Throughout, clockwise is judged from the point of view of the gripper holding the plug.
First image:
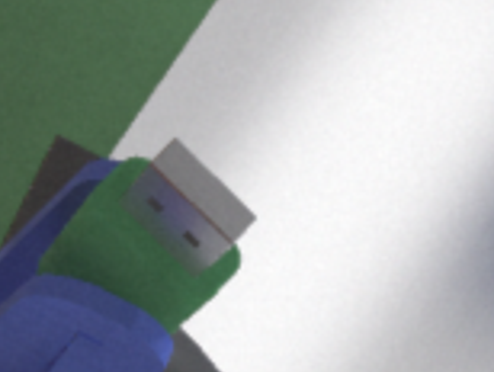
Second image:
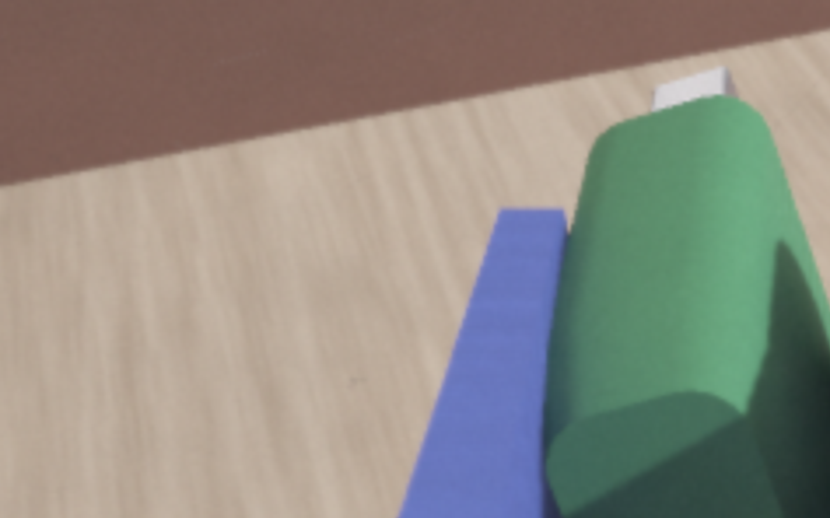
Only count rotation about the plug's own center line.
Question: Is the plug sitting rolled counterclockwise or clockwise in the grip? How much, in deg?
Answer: 18 deg counterclockwise
